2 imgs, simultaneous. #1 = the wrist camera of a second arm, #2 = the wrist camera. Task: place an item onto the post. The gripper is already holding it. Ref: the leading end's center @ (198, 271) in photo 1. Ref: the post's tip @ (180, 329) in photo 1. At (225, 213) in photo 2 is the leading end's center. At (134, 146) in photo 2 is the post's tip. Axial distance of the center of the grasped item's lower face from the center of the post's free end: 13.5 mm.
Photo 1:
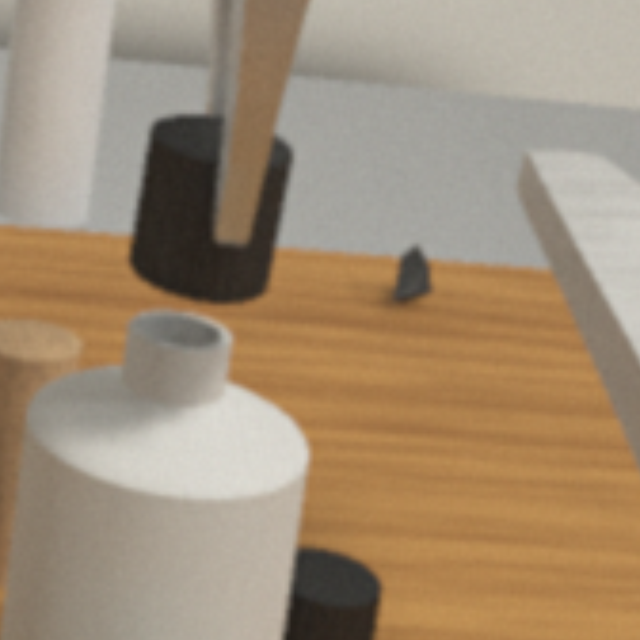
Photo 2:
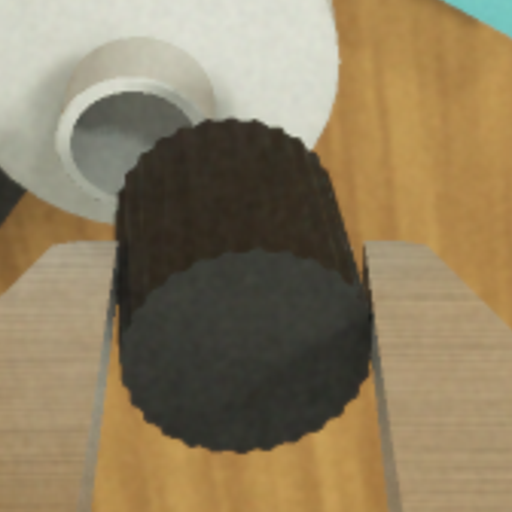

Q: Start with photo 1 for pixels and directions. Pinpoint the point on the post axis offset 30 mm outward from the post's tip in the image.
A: (203, 152)
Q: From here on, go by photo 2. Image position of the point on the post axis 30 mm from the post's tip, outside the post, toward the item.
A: (110, 327)
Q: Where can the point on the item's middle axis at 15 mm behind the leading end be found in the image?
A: (241, 305)
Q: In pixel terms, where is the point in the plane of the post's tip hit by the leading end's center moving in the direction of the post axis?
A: (227, 141)
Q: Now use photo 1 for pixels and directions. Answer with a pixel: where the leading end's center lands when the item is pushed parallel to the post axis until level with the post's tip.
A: (187, 353)
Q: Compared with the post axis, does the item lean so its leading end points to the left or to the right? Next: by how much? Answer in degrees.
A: 2° left
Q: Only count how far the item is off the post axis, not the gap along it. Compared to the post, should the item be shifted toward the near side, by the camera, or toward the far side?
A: Toward the far side, 10.0 mm.
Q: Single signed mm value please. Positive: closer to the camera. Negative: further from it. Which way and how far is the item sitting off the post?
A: 10.0
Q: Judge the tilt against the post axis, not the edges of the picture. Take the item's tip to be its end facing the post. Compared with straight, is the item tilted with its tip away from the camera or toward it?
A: It's tilted with its tip away from the camera.
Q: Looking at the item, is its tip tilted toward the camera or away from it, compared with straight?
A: away
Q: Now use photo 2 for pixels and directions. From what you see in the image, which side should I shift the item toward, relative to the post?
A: The left
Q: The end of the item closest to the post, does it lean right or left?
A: It leans left.
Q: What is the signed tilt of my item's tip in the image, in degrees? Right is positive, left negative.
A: -6°
